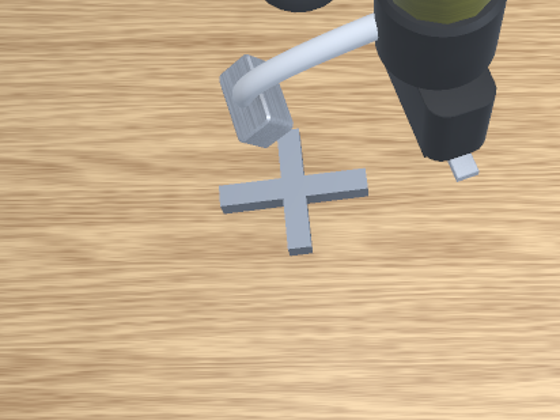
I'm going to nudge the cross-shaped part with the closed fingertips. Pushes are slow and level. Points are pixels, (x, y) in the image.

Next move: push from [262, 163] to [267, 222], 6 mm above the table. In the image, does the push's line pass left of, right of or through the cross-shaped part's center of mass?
Left of it

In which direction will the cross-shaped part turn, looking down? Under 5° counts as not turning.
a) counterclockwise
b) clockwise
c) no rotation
a
